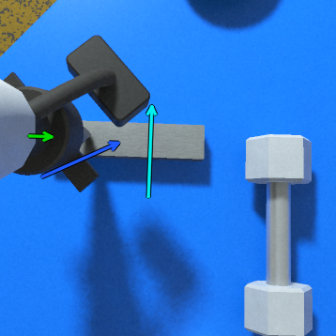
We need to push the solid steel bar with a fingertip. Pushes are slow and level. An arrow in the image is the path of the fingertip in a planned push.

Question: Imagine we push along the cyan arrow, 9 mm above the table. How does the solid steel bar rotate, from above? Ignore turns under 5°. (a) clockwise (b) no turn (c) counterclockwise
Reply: c
